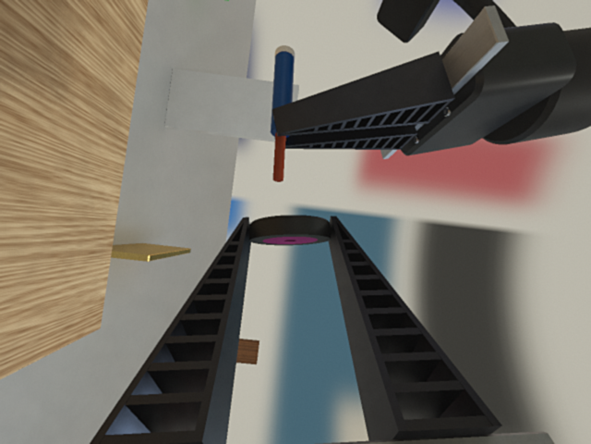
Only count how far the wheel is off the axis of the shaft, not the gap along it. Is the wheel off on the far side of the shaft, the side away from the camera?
No

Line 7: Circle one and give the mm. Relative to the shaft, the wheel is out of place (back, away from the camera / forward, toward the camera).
Forward, toward the camera, 7 mm

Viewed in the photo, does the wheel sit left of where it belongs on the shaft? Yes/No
No

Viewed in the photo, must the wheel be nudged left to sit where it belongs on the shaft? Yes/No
Yes

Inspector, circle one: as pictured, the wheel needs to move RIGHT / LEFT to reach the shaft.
Left

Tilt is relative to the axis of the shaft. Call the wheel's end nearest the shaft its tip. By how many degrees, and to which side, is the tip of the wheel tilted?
4° to the left

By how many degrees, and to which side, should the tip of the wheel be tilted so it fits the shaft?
4° to the right
